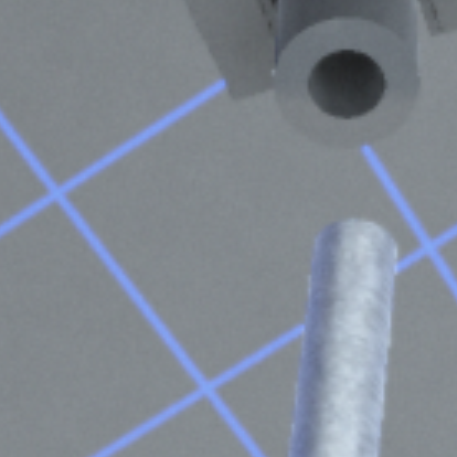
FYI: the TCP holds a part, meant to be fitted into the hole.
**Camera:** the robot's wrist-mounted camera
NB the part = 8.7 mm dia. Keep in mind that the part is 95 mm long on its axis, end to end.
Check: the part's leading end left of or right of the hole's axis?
right

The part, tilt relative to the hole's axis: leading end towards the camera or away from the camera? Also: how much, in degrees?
towards, 12°

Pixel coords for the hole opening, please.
(346, 84)

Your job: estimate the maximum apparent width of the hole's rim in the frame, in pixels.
77 px

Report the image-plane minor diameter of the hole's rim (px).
68 px

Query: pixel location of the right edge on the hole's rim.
(385, 84)

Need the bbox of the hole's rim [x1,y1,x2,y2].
[308, 49, 385, 118]

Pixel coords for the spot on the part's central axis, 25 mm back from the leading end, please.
(336, 429)

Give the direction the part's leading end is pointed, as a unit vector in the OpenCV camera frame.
[0.09, -0.81, 0.57]

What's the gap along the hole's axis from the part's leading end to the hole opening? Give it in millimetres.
31 mm

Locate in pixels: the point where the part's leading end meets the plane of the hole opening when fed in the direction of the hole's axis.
(354, 92)

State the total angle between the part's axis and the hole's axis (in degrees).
13°
